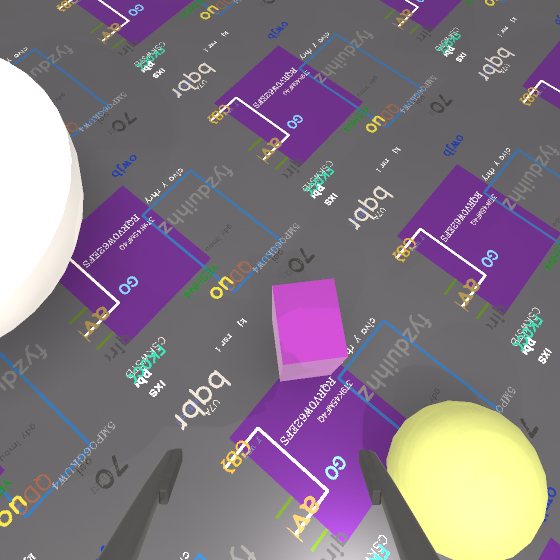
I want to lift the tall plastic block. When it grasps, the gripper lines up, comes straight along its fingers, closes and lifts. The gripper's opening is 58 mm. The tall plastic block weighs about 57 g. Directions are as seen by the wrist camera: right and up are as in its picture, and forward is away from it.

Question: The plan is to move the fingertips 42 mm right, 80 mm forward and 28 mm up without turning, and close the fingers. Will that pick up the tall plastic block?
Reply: No.

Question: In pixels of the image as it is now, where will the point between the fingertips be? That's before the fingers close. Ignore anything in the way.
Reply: (357, 338)

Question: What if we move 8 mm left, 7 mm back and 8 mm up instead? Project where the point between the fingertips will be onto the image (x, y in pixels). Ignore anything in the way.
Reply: (246, 437)

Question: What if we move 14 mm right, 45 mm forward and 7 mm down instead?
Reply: (305, 428)

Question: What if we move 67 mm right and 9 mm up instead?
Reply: (475, 428)

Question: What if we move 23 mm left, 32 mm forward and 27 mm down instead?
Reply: (214, 489)

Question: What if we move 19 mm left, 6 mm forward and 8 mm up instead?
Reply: (215, 423)

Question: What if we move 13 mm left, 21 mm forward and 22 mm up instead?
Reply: (236, 375)

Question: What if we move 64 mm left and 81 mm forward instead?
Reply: (148, 392)

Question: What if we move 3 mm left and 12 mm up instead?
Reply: (262, 418)
